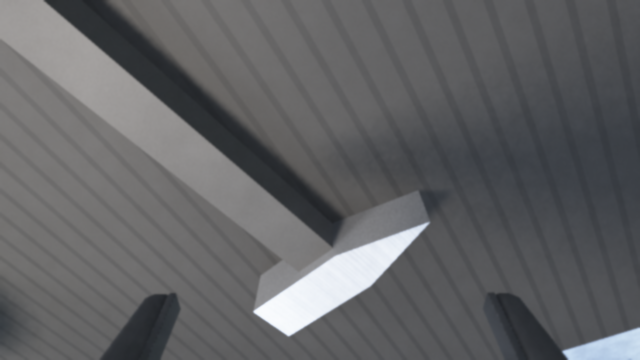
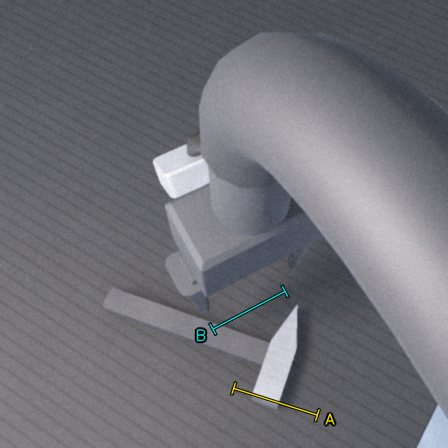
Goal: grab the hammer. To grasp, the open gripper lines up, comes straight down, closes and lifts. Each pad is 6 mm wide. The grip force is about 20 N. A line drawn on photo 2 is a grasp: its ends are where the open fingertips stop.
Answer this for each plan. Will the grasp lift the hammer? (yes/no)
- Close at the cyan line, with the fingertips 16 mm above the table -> no
